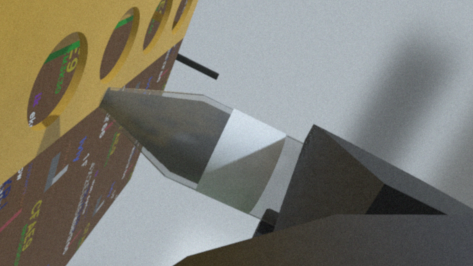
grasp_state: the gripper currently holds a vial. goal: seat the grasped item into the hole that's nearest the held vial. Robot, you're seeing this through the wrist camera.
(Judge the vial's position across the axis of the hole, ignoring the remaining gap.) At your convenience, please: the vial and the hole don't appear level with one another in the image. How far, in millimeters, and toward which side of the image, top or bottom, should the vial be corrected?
Toward the bottom, 1.3 mm
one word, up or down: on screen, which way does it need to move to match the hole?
down
